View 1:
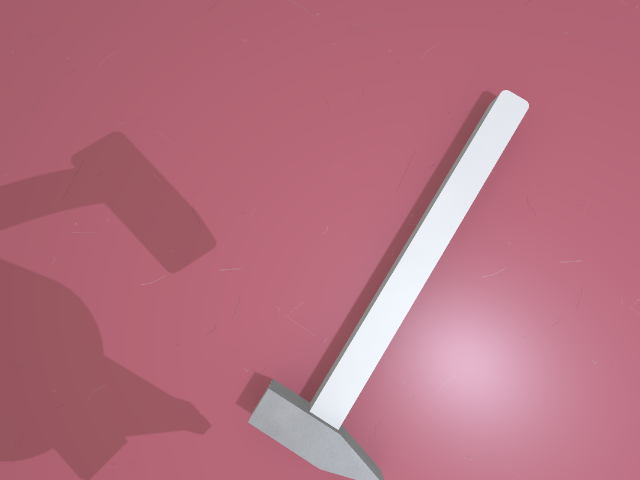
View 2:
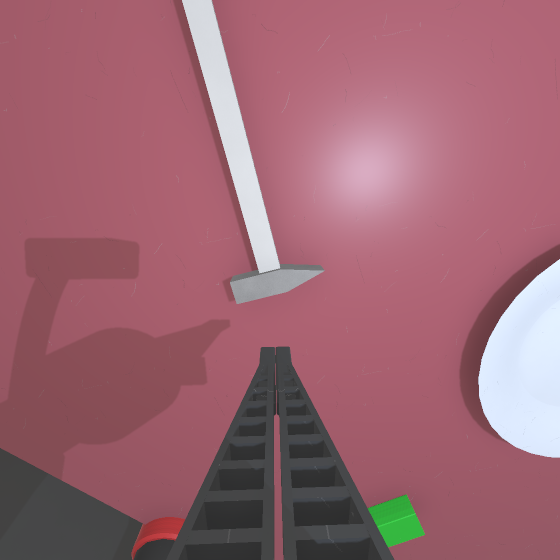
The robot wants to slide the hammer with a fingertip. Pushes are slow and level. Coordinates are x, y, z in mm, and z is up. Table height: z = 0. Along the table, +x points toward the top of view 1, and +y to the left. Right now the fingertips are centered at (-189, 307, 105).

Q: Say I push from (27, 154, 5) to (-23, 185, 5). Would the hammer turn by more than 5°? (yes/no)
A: no
